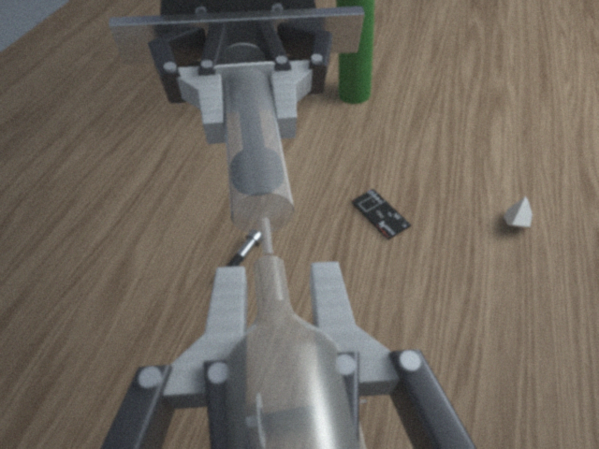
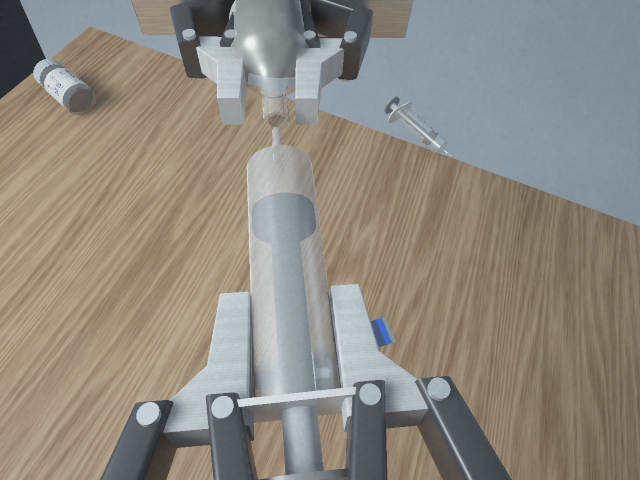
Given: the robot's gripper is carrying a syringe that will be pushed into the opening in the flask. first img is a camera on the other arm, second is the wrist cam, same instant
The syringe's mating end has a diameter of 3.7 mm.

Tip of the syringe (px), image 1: (268, 255)
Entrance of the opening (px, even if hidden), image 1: (268, 263)
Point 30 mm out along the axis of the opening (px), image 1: (258, 189)
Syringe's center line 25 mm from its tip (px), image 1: (260, 195)
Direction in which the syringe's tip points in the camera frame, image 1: [0.15, 0.77, -0.62]
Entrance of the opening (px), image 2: (276, 120)
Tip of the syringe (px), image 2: (276, 130)
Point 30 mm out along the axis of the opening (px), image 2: (282, 191)
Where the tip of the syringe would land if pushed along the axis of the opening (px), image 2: (275, 123)
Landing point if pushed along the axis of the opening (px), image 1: (269, 265)

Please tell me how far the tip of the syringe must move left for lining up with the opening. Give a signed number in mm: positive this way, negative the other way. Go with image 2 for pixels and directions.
-0.3

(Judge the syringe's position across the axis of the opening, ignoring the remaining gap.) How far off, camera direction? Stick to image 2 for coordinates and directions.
1.0 mm too far from the camera.

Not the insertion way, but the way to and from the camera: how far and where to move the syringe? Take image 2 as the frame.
1.0 mm closer to the camera

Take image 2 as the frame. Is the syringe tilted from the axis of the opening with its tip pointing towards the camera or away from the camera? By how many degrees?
0°

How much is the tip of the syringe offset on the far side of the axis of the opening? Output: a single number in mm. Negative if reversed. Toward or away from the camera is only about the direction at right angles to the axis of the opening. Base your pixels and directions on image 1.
1.1
